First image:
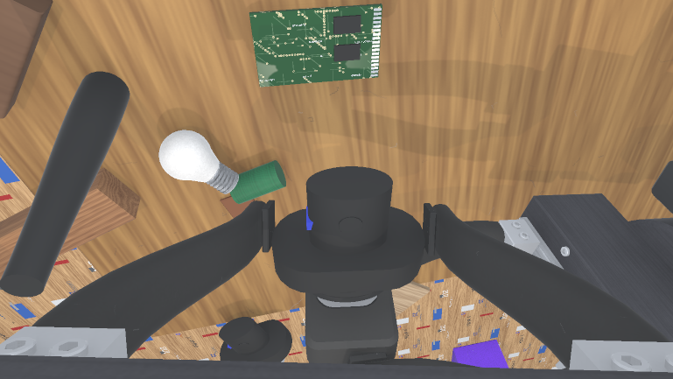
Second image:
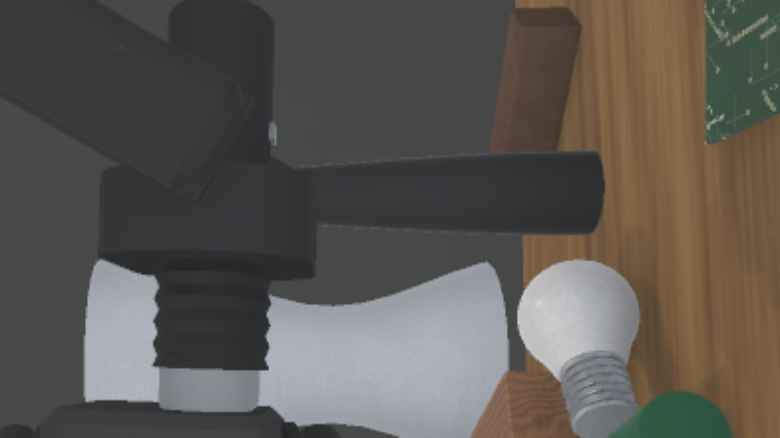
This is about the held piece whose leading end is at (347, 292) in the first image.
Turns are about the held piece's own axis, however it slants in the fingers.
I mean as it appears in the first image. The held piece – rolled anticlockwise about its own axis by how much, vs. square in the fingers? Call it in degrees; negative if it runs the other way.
+4.6
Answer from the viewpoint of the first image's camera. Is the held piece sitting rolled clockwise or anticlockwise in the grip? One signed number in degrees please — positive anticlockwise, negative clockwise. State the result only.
+4.6
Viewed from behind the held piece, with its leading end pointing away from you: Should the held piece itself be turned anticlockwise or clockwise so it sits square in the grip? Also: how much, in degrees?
Clockwise, 4.6 deg
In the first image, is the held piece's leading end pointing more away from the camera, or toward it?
Away
